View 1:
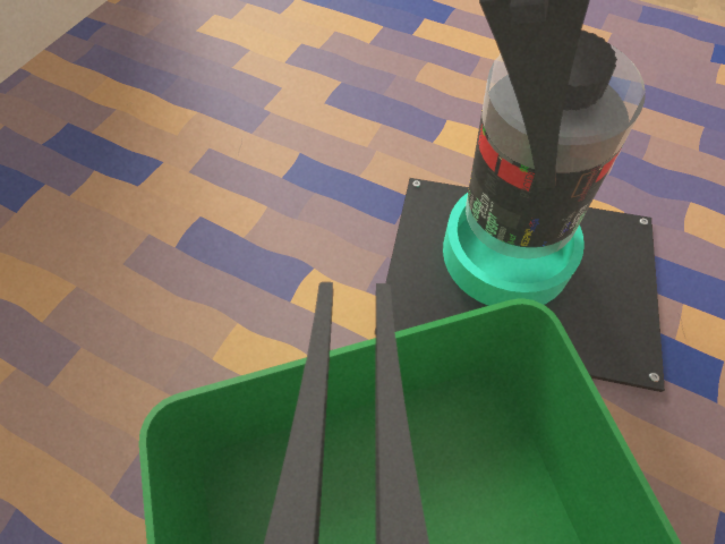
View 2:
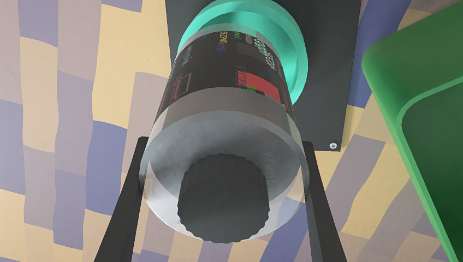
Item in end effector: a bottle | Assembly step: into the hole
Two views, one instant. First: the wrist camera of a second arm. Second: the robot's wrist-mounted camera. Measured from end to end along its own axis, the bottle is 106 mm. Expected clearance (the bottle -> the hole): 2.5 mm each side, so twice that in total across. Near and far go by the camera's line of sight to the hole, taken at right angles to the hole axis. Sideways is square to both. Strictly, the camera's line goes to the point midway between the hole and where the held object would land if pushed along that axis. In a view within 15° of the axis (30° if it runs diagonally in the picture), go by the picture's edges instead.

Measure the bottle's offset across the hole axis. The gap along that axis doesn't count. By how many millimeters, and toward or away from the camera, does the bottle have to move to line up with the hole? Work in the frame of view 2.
1.7 mm toward the camera.
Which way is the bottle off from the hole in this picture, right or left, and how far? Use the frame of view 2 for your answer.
Left, 6.4 mm
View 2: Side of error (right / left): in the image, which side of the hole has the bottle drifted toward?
Left
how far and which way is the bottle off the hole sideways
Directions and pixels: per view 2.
6.4 mm left
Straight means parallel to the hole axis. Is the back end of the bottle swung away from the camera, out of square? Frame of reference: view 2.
Yes
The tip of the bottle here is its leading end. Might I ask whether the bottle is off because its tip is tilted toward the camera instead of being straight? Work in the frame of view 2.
Yes
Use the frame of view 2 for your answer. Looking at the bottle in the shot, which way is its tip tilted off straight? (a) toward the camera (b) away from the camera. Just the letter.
a
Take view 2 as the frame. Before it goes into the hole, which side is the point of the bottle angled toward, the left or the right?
It's angled toward the left.
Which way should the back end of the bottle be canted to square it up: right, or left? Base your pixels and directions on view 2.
It should be canted left.
